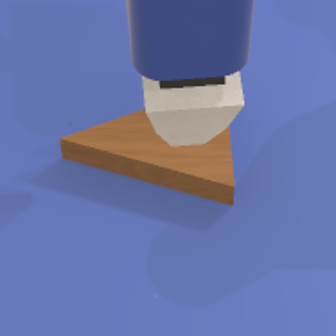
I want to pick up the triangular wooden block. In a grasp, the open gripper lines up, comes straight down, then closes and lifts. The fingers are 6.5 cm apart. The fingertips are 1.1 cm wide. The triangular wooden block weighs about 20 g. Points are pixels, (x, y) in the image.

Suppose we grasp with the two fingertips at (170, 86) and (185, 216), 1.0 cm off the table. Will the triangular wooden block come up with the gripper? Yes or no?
Yes
